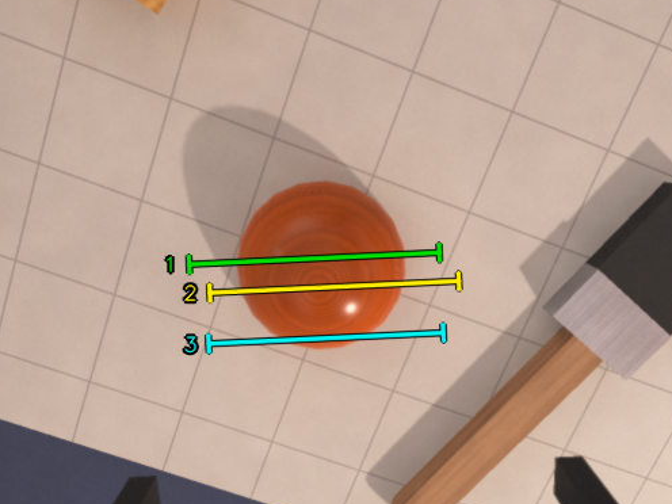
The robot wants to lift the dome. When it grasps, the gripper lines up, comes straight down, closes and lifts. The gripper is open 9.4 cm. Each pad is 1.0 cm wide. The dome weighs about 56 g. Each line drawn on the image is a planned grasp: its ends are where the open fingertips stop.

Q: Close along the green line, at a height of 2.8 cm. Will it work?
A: No.
